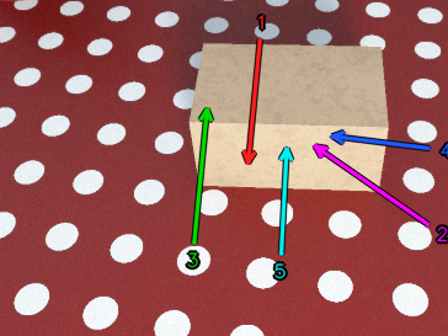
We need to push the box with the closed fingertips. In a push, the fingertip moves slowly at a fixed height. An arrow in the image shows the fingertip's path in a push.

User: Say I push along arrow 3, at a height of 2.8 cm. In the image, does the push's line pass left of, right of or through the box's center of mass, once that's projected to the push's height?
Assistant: Left of it

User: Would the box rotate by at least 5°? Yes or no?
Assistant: Yes
